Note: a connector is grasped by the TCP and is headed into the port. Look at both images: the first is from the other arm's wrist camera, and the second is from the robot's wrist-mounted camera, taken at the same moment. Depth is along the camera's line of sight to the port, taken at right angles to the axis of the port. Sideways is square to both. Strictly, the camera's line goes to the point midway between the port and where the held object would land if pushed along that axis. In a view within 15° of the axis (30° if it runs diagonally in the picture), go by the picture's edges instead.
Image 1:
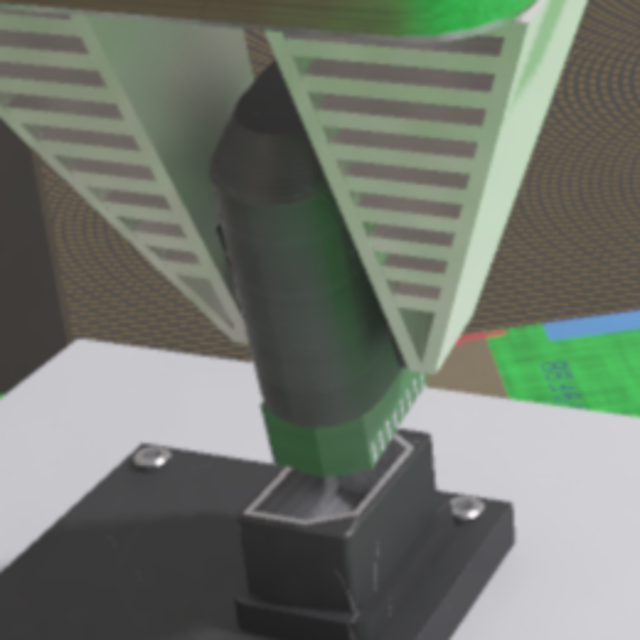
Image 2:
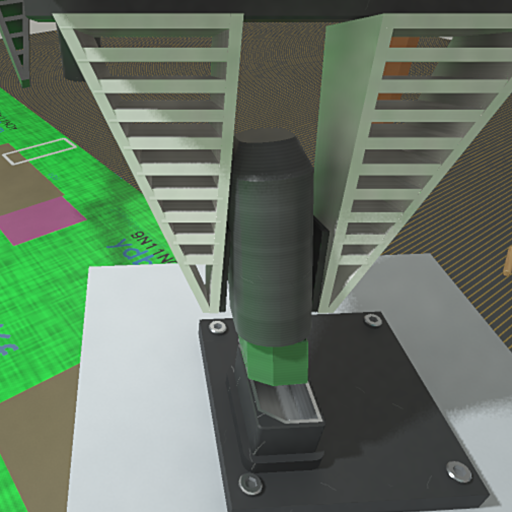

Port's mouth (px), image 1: (337, 472)
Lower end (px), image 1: (358, 414)
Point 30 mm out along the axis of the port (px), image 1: (314, 271)
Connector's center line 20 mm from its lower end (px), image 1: (338, 303)
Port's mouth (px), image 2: (278, 380)
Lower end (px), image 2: (269, 356)
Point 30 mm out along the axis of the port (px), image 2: (299, 292)
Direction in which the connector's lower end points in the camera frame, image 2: [0.12, 0.91, 0.40]
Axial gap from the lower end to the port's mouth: 9.5 mm
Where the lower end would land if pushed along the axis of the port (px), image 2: (263, 381)
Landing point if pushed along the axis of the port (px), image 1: (364, 476)
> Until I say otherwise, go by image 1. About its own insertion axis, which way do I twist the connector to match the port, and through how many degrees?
Counterclockwise, through 3 degrees.
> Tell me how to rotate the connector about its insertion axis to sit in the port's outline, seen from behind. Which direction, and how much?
Counterclockwise, 3 degrees
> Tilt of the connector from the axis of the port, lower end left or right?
Right
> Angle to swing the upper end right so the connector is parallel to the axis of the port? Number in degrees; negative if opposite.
3
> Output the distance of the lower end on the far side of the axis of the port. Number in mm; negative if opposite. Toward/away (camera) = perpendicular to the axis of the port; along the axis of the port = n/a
-1.8
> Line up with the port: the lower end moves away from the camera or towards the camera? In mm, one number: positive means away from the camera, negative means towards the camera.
1.8
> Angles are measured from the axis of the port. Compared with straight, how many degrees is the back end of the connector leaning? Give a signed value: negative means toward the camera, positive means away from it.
-16°
